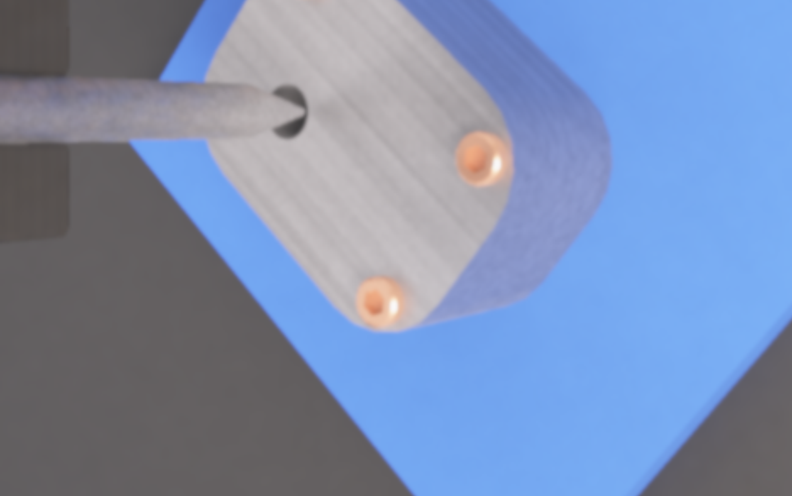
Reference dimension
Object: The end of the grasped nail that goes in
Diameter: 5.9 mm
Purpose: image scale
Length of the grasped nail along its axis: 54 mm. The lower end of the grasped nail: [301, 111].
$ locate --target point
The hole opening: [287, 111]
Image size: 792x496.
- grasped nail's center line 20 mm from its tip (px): [162, 110]
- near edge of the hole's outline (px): [308, 111]
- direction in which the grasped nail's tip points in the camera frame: [0.48, -0.02, 0.87]
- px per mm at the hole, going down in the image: 8.7
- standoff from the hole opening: 0.14 cm
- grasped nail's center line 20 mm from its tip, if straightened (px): [160, 110]
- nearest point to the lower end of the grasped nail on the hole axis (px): [278, 111]
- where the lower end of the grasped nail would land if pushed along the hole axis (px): [310, 111]
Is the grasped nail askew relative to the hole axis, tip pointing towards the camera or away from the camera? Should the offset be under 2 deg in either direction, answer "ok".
ok
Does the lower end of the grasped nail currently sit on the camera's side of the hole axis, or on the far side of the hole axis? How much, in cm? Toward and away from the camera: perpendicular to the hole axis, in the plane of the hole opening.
0.35 cm to the camera's side
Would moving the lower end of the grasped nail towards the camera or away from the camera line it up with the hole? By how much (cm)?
0.35 cm away
